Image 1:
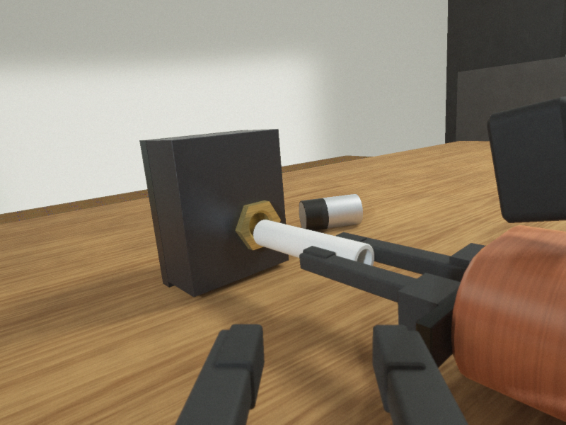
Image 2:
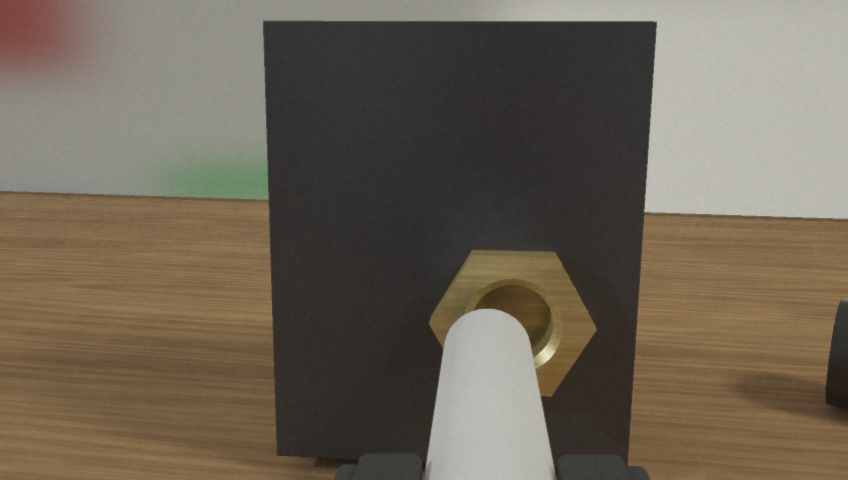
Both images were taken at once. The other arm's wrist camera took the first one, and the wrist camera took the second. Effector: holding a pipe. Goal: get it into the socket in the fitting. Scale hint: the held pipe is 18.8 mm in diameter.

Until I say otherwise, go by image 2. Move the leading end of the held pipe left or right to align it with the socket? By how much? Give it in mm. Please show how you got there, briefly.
Tip at (487, 350), socket at (512, 326)
Gap along the axis ≈ 10.4 mm
Pushed straight in, it lands at (487, 335)
Its miss has a component of 25.9 px left
Scale that way ≈ 4.36 px/mm
Offset = 25.9 / 4.36 = 5.9 mm
Final answer: Right, 5.9 mm
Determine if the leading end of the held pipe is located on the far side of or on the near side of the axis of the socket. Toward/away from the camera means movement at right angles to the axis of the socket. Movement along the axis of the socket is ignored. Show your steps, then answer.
Image 2: tip at (487, 350), socket at (512, 326)
Image 1: tip at (264, 232), socket at (261, 225)
Let g be the gap along the axis, d the offset away from image 2's camera, and s the offset to the right in image 2
s ≈ -5.9 mm
In image 2 it looks 4.4 mm out along the axis: 0.31 g + 0.95 d + 0.05 s = 4.4
In image 1 it looks 3.2 mm out along the axis: 0.63 g + 0.4 d + 0.67 s = 3.2
Solving: g = 10.4 mm, d = 1.6 mm
Final answer: Far side
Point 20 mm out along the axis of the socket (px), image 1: (278, 230)
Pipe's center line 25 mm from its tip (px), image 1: (287, 239)
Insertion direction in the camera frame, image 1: [-0.65, -0.13, 0.75]
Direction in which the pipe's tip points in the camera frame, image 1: [-0.65, -0.13, 0.75]
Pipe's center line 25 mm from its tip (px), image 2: (488, 396)
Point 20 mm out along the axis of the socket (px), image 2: (516, 357)
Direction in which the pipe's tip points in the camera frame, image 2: [0.08, -0.19, 0.98]
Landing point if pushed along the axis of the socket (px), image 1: (255, 230)
